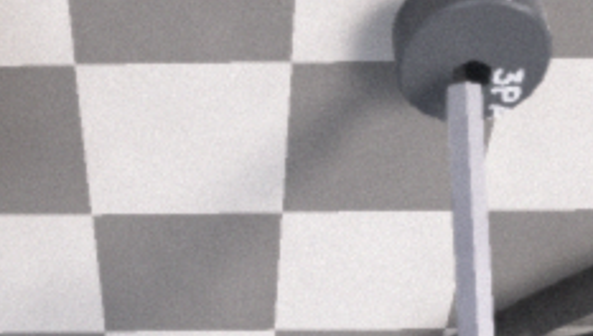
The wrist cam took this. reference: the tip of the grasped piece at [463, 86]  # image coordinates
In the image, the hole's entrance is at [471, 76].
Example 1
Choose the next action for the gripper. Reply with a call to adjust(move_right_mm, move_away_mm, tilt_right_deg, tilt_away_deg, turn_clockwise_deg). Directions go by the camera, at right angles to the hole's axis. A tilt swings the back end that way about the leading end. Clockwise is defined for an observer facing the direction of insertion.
adjust(1.1, 0.2, 8, -29, 0)

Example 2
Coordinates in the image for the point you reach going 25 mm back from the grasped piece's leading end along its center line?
[473, 294]

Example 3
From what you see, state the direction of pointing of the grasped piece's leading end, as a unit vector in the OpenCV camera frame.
[-0.02, -0.99, 0.12]

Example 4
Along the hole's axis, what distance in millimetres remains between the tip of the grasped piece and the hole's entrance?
2 mm

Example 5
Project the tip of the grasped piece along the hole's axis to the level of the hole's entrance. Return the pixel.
[461, 77]

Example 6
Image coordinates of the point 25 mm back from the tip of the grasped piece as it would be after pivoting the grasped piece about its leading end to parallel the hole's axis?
[493, 244]
